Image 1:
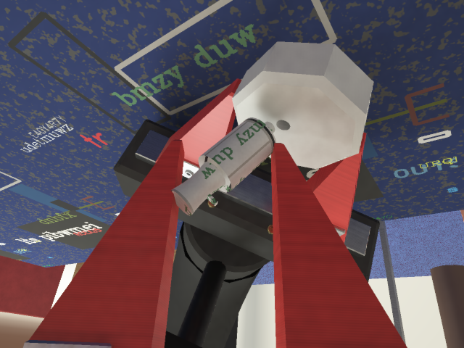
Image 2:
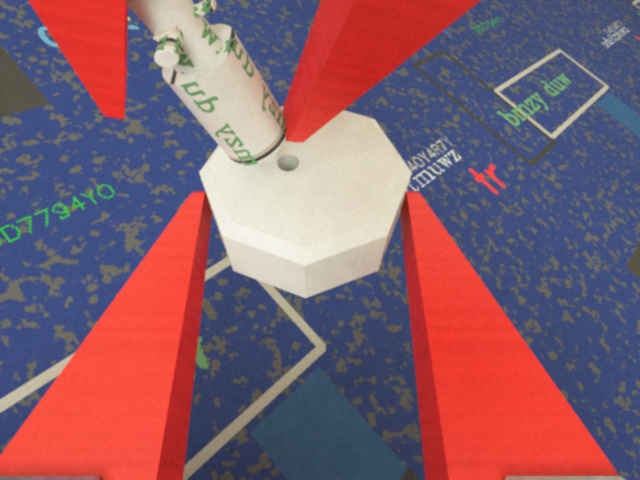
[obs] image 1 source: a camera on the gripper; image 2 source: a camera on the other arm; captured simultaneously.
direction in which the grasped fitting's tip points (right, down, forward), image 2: [0.37, 0.48, 0.80]
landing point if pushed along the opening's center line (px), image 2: (270, 163)
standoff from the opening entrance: 2.6 mm
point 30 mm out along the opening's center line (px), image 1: (250, 206)
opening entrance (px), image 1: (283, 125)

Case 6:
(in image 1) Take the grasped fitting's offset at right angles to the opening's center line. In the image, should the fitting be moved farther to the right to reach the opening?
Yes

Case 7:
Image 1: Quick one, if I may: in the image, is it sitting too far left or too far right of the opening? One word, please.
left

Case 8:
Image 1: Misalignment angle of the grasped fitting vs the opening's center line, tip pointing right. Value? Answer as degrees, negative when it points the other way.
+22
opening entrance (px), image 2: (288, 162)
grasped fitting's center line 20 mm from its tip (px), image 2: (213, 75)
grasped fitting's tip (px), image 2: (269, 154)
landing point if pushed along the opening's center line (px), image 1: (272, 121)
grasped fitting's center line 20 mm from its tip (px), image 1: (225, 165)
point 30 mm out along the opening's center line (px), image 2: (278, 21)
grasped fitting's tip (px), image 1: (269, 127)
